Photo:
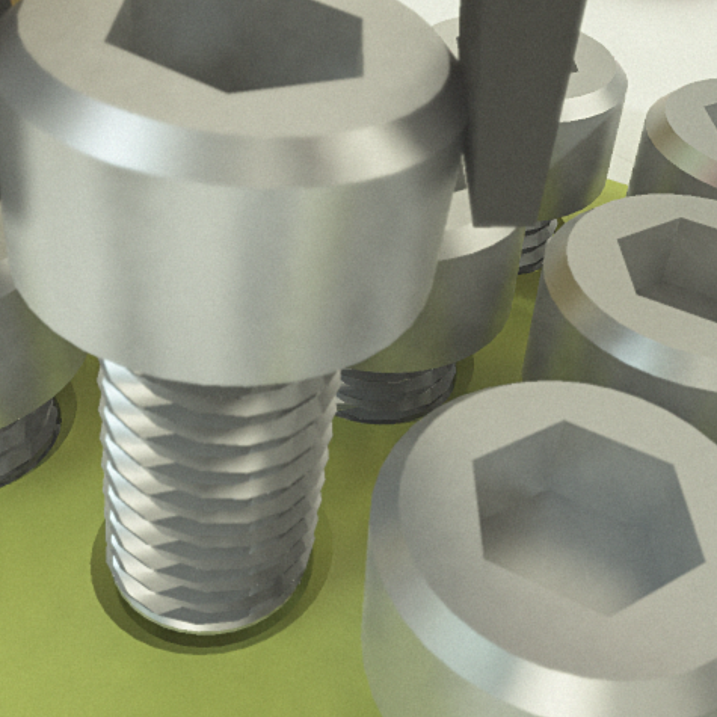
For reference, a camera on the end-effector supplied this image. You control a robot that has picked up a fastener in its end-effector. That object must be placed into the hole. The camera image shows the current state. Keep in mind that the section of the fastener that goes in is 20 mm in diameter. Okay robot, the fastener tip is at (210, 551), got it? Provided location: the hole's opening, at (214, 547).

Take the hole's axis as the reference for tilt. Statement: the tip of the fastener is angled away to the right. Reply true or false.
false
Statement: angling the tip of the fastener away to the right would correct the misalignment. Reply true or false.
true
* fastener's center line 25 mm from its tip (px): (221, 367)
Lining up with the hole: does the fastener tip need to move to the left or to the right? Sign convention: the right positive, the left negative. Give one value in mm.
0
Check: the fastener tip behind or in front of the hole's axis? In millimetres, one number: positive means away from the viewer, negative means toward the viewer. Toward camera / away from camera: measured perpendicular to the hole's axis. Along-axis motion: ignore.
-2
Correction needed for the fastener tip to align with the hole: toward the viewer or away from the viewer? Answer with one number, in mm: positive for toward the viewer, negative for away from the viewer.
-2
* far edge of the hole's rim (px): (207, 472)
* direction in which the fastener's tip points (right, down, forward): [-0.16, 0.76, 0.62]
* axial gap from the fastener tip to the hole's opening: 2 mm
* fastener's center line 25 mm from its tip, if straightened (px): (193, 365)
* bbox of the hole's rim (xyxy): [111, 472, 313, 635]
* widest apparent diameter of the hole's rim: 204 px
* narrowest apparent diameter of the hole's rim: 161 px
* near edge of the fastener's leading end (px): (217, 632)
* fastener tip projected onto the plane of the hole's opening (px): (211, 565)
